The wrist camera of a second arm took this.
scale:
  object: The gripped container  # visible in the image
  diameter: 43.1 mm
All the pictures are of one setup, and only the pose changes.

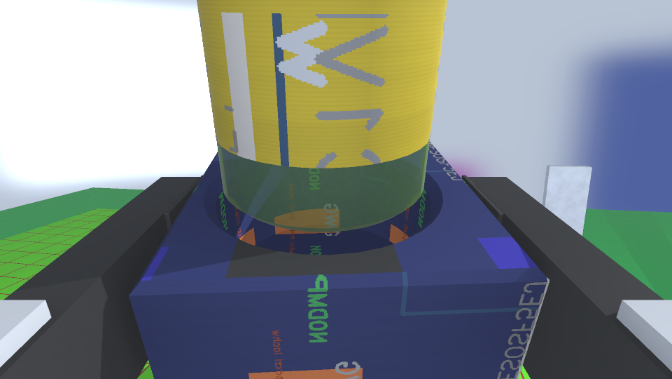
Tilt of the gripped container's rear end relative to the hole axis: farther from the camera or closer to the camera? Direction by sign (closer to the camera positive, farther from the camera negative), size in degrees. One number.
0

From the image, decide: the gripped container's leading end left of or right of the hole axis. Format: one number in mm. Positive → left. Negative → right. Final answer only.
0.1

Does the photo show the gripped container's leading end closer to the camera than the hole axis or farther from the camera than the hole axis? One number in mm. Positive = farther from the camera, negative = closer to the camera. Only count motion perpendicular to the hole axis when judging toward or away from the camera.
0.5

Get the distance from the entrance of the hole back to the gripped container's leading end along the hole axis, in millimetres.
0.2 mm

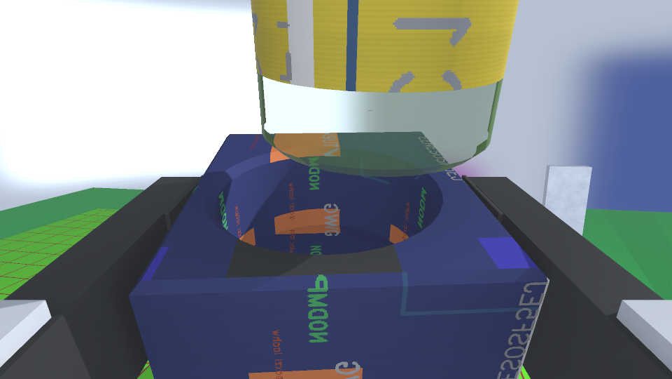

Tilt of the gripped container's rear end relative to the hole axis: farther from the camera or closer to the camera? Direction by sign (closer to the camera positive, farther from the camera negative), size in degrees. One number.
0

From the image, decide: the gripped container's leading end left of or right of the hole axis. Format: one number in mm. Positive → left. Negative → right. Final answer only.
-9.9

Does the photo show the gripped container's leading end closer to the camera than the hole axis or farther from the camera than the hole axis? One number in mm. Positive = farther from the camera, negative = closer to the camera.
-3.2

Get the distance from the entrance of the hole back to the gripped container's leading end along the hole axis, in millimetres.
12.7 mm

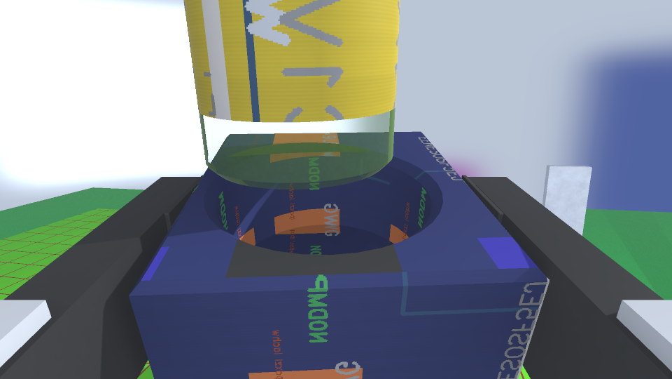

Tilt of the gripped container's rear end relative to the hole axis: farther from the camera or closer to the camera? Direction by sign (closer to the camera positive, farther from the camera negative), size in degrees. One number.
-6

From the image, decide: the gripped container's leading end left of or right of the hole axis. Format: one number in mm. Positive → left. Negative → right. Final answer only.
5.1

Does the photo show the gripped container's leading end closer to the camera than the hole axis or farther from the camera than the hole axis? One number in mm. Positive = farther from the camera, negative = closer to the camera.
8.6

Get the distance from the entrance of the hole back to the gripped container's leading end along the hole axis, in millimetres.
2.5 mm

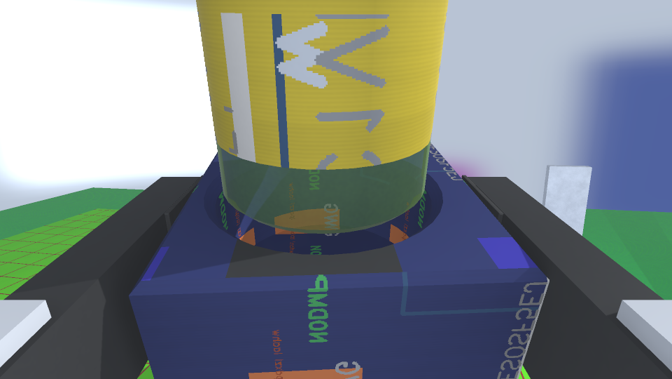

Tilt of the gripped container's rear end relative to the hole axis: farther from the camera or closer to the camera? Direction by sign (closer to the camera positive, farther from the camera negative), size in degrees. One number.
0

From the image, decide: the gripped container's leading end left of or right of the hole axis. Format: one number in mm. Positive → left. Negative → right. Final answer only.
0.0

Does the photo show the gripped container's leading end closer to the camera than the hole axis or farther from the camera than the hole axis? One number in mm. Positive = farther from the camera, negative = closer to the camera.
0.0

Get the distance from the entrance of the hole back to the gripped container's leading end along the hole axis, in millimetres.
0.2 mm

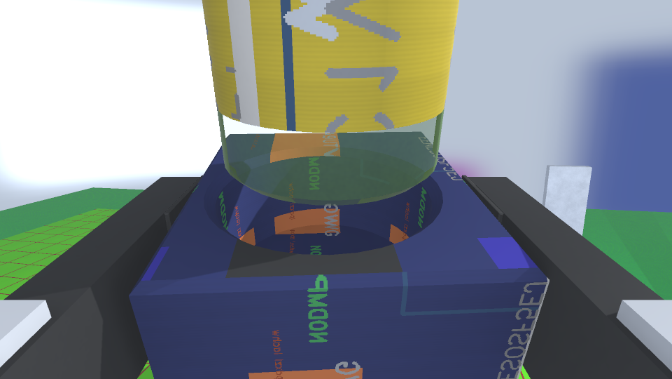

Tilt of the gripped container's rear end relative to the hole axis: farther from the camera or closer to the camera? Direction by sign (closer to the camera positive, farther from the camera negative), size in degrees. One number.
0

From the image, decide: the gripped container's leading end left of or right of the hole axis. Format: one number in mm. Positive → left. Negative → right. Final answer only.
-1.4

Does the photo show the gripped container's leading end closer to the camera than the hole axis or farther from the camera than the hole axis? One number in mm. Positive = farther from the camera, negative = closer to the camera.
-1.3

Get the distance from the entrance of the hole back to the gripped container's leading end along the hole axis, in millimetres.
6.4 mm

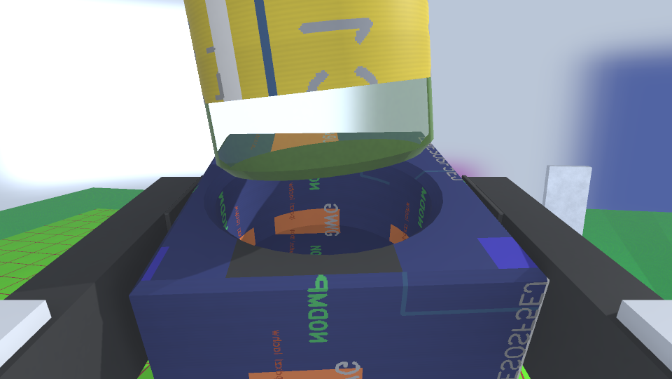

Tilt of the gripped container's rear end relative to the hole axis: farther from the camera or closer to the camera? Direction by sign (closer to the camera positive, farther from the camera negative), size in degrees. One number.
-11

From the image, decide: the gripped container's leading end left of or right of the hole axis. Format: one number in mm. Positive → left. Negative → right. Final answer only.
-0.4

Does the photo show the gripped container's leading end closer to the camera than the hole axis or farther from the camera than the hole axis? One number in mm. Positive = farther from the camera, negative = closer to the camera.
-2.8

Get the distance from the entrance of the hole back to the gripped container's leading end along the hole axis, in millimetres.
8.2 mm

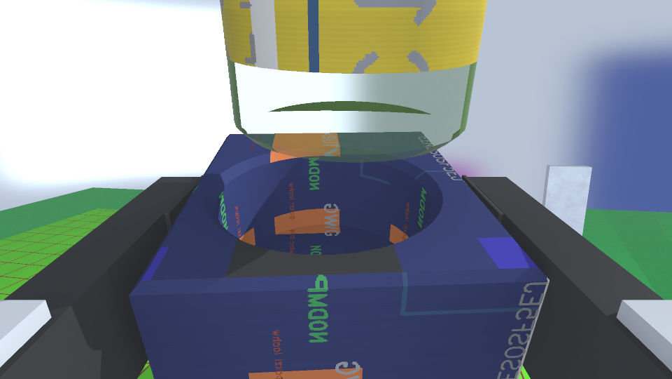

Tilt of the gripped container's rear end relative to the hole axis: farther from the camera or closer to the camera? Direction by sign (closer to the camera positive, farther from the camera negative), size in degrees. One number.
0

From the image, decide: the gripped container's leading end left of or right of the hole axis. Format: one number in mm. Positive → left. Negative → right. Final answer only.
-5.0

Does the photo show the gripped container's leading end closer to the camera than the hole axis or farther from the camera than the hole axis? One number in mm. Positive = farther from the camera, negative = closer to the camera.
-3.8

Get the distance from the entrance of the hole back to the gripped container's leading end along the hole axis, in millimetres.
15.1 mm
